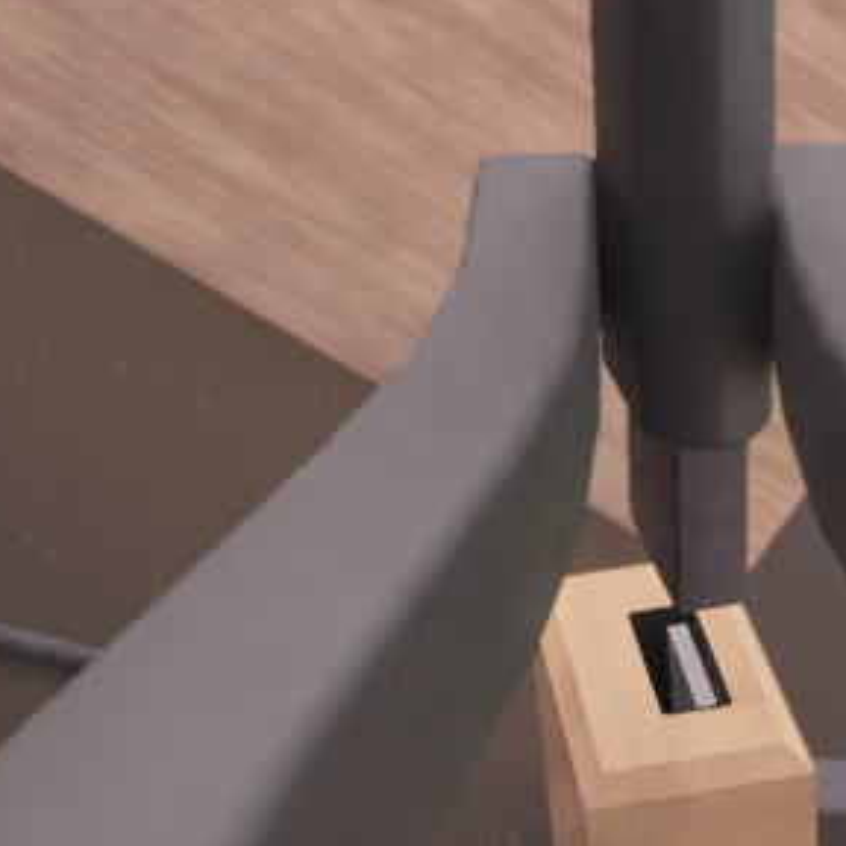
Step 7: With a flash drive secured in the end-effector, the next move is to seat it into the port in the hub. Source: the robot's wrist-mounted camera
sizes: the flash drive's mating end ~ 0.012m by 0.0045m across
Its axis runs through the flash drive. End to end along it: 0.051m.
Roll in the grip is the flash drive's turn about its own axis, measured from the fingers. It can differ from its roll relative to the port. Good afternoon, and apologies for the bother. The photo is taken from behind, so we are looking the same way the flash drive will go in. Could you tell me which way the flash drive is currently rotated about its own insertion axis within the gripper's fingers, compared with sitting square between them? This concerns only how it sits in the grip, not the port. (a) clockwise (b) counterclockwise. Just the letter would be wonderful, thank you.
b
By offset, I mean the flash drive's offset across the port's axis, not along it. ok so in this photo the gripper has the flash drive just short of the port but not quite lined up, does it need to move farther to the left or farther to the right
farther to the left
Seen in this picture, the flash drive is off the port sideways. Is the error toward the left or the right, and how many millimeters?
Toward the right, 1 mm
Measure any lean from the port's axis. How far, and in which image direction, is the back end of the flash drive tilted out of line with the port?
2° to the right
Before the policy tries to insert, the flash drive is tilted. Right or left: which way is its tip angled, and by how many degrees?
Left, 2 degrees
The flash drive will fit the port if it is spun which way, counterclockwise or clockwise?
clockwise
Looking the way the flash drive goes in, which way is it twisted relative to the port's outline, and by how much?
Counterclockwise, 3°
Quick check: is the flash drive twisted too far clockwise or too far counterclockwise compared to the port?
counterclockwise
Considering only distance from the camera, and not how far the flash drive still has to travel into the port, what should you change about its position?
Move it farther from the camera
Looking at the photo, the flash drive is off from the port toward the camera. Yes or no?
Yes
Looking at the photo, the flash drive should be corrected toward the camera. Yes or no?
No
